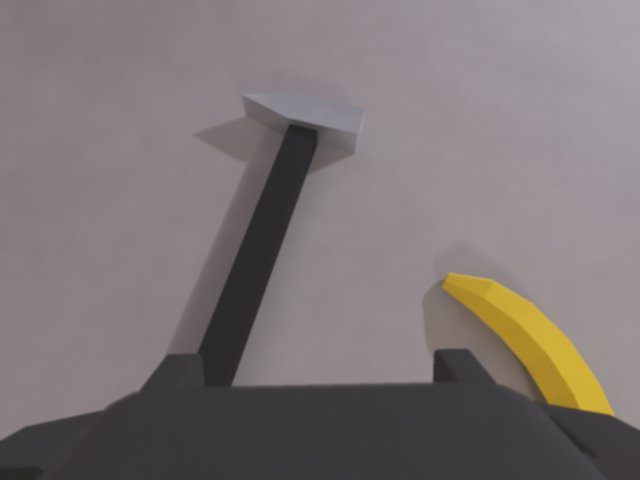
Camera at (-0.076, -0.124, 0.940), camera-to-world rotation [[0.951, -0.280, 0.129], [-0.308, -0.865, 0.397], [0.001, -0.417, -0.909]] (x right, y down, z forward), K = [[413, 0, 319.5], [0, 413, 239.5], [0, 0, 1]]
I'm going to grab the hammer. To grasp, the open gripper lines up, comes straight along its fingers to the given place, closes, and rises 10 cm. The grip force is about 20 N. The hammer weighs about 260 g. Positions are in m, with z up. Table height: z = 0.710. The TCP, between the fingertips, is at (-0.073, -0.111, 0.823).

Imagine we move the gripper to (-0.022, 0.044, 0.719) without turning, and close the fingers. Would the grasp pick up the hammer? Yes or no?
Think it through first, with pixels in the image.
Open fingertips: (272, 138) and (365, 136)
Their height above the table: 0.009 m
Way in: clear.
The fingers overlap it by 0.013 m from their tips.
Width at the pads: 0.052 m
Once gripped, the pads press on it about 20° from head-on.
Weight: about 260 g
Center of mass: (305, 137)
The pads can hold that.
Answer: Yes

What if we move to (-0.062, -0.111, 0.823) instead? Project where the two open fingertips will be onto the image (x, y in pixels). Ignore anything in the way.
(240, 366) and (465, 361)

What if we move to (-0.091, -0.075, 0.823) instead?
(119, 276) and (325, 272)
